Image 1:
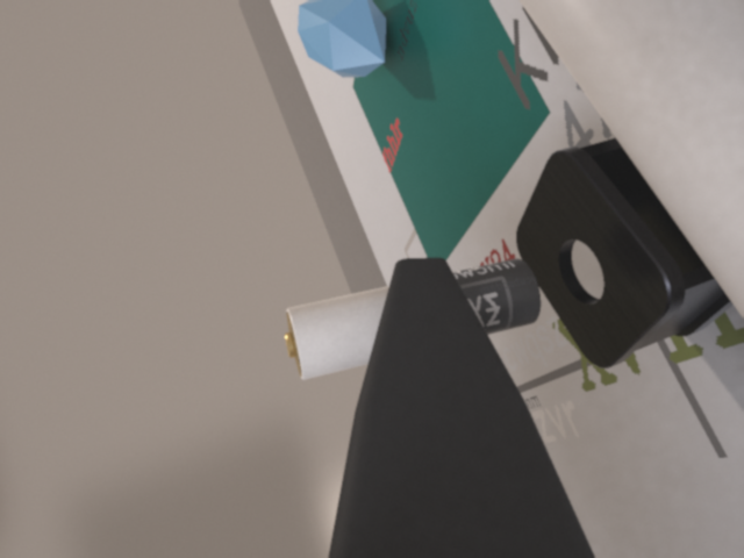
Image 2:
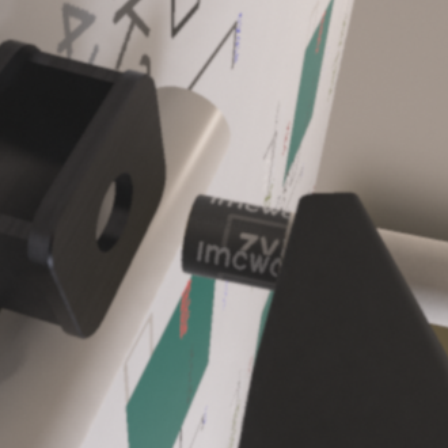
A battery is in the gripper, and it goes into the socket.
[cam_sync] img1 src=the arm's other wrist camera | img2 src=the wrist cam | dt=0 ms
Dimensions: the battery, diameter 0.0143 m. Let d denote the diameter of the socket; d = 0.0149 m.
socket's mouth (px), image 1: [580, 272]
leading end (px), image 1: [524, 290]
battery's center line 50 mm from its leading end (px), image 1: [293, 344]
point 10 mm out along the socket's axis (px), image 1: [541, 285]
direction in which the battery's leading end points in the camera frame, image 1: [0.96, -0.20, 0.21]
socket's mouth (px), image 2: [115, 212]
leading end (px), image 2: [190, 233]
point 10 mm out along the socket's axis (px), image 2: [167, 227]
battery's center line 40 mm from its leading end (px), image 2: [414, 277]
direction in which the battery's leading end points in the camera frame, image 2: [-0.98, -0.19, 0.05]
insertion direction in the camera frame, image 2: [-0.96, -0.26, 0.12]
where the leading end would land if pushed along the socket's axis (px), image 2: [116, 211]
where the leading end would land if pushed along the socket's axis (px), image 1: [579, 271]

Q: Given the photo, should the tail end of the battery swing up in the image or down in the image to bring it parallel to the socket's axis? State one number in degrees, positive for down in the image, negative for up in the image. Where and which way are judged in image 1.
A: 6

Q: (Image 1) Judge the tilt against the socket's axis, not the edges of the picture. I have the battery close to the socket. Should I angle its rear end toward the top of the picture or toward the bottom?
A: Bottom

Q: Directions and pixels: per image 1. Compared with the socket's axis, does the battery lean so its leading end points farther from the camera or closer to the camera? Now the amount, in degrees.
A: closer, 1 degree

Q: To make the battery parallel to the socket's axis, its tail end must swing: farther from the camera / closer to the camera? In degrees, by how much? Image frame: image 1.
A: closer, 1 degree

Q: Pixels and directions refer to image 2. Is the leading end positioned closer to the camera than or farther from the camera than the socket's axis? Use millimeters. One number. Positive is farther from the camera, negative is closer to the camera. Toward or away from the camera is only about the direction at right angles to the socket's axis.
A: 0.1
